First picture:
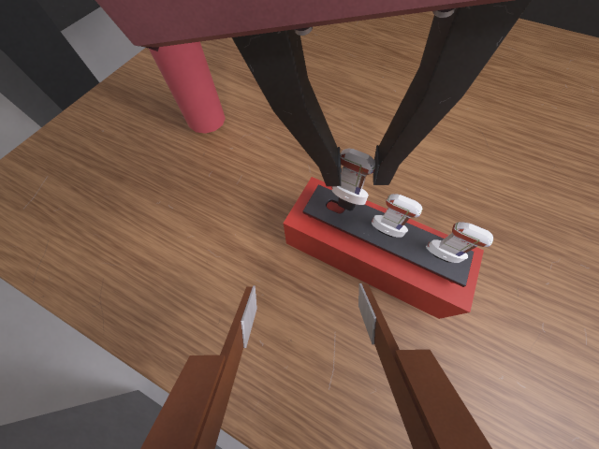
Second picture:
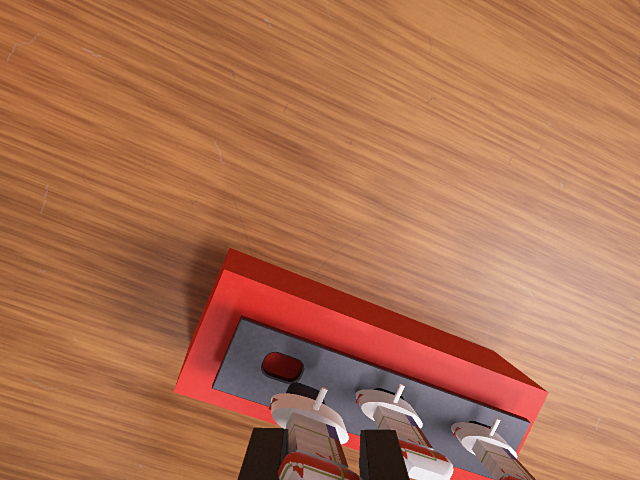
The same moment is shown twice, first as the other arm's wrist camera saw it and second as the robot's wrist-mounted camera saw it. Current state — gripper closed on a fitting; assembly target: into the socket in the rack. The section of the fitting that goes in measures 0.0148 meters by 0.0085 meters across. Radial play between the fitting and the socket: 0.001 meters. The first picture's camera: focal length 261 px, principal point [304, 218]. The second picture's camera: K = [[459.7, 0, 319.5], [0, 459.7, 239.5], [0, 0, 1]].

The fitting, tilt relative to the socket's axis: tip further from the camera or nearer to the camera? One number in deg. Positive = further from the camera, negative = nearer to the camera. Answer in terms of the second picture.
3

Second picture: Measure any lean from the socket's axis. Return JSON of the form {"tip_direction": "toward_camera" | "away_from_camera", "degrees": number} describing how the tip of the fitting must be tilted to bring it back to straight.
{"tip_direction": "toward_camera", "degrees": 3}

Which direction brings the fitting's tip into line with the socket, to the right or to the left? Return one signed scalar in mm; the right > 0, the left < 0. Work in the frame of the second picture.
-6.3

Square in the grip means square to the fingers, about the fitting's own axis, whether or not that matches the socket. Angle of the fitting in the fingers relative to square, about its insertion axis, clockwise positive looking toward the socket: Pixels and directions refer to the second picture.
+24°

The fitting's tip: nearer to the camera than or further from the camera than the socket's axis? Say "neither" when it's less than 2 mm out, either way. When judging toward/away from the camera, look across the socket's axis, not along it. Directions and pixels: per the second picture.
further

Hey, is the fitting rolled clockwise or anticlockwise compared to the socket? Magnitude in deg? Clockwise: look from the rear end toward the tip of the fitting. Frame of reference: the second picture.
1° clockwise

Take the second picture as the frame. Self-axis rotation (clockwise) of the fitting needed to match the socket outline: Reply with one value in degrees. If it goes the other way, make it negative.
-1

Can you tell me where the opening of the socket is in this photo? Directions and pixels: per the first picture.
[335, 206]

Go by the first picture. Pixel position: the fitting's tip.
[346, 205]

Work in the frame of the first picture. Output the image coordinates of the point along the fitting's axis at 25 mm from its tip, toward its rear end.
[350, 188]

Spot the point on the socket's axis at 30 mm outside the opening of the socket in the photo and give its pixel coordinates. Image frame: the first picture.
[340, 188]

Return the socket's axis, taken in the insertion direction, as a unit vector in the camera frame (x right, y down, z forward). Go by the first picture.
[-0.01, 0.44, 0.90]

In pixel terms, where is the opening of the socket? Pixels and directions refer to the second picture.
[282, 368]

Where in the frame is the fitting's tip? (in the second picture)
[304, 395]

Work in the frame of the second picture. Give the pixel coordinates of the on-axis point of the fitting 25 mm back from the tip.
[310, 427]

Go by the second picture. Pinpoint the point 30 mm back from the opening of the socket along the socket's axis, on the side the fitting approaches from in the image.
[288, 403]

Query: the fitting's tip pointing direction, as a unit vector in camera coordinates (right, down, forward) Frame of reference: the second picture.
[-0.13, -0.12, 0.98]

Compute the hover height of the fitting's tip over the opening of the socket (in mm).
13.3

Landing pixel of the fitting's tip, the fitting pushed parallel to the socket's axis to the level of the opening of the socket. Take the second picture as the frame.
[300, 379]

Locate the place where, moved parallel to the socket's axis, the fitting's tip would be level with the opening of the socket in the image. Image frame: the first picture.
[343, 212]

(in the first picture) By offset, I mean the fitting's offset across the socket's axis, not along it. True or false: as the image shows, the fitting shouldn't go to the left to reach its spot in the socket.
False

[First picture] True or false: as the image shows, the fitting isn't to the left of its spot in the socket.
True
